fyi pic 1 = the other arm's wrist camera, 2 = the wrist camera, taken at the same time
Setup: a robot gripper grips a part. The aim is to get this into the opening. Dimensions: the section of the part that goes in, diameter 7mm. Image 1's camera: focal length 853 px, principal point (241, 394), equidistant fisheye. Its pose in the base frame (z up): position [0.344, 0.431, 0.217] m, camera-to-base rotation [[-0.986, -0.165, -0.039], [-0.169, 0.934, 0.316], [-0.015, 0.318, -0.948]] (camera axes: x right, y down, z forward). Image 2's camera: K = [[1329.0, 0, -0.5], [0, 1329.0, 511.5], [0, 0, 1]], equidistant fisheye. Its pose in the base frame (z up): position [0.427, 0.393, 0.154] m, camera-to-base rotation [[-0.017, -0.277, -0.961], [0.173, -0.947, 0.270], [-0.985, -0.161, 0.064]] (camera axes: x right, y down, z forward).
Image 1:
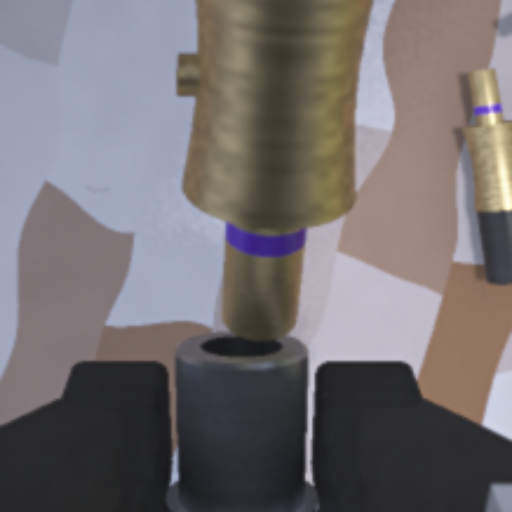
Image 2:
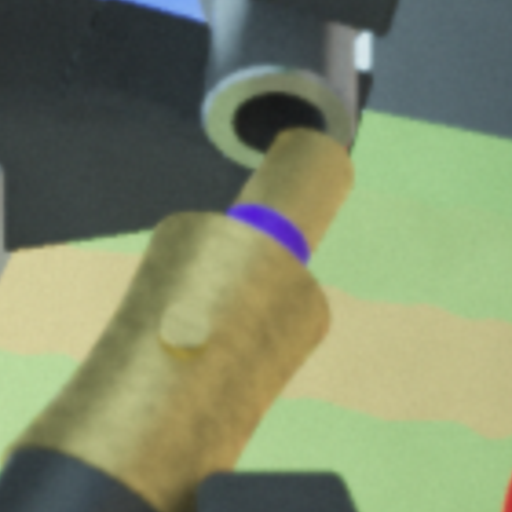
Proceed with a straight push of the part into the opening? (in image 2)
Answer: No. Tilt the part's tail end 22 degrees right, pivoting on its tip. Move the part 0.0030 m left and 0.0020 m to the near side. Then slide it straight in.

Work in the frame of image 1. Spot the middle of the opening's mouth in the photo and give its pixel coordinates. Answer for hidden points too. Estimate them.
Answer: (241, 346)

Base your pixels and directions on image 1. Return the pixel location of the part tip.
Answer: (259, 319)

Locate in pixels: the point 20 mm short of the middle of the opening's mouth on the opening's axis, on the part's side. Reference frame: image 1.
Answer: (241, 117)

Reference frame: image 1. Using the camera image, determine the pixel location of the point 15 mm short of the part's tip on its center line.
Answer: (270, 171)

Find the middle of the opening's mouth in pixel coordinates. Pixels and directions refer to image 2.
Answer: (279, 125)

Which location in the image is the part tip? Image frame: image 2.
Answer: (315, 161)

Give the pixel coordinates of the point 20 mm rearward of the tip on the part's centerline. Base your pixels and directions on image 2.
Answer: (197, 350)

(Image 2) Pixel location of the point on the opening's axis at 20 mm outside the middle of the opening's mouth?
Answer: (264, 337)

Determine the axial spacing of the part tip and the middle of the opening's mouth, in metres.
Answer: 0.0016

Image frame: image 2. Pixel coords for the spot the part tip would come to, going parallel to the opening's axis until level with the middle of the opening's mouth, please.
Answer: (316, 145)

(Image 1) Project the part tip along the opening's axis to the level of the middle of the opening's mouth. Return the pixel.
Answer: (259, 336)

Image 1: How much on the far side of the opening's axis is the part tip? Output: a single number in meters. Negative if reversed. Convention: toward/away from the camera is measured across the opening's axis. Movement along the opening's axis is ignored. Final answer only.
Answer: 0.0033

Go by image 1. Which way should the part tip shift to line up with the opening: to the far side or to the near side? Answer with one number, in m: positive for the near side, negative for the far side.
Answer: 0.0033
